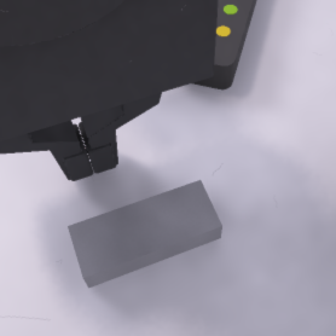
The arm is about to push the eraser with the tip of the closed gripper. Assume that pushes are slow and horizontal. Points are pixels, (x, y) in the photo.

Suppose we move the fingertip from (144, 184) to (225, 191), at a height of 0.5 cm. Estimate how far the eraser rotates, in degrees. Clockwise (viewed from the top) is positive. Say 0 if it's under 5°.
17
